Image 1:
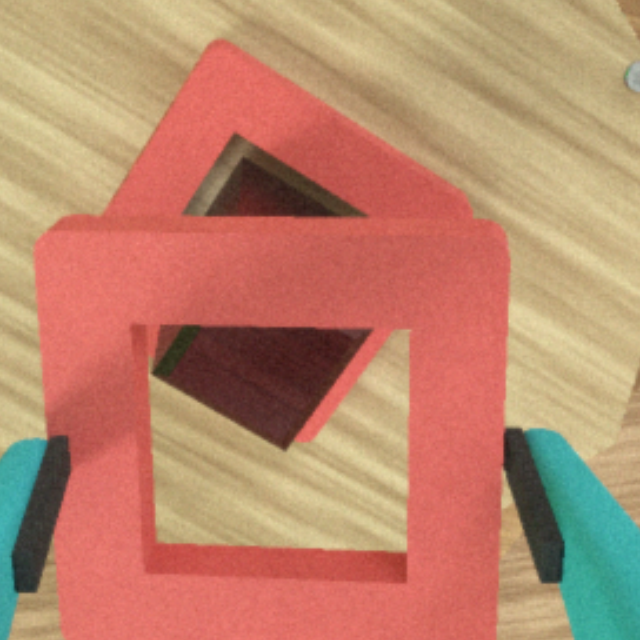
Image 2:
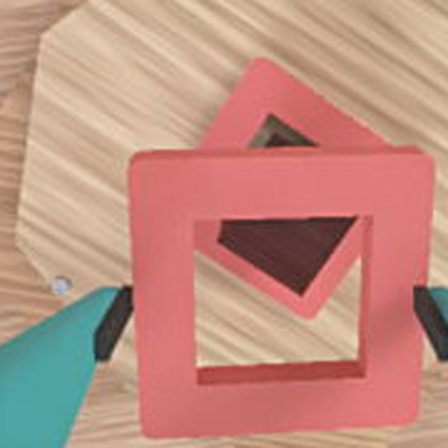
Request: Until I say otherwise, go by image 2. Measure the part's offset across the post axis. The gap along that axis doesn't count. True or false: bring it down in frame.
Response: False

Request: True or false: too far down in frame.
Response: True

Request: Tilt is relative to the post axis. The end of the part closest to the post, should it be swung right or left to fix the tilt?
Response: It should be swung right.

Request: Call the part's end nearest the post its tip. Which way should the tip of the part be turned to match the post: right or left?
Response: Right

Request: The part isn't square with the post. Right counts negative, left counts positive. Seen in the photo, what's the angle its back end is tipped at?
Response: -7°

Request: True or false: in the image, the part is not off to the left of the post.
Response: False

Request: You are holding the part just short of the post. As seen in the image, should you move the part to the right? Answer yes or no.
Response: Yes

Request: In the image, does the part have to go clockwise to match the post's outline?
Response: Yes.

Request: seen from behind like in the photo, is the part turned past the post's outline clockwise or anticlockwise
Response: anticlockwise

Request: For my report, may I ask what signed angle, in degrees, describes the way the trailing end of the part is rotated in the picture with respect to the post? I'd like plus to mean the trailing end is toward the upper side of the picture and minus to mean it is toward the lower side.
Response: -4°

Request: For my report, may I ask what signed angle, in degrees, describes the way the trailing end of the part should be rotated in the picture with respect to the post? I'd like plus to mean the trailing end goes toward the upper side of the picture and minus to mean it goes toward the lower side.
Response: +4°
